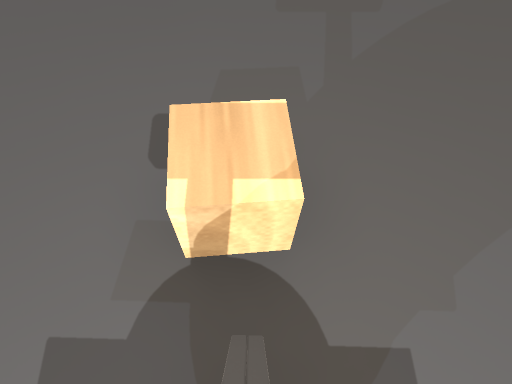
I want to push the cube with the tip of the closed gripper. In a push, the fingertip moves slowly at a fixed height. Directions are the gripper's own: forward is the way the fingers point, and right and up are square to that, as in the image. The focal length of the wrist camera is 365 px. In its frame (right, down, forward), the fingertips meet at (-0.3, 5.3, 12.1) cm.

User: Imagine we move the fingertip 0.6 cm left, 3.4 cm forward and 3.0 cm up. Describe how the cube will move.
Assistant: It slides along with almost no turn.
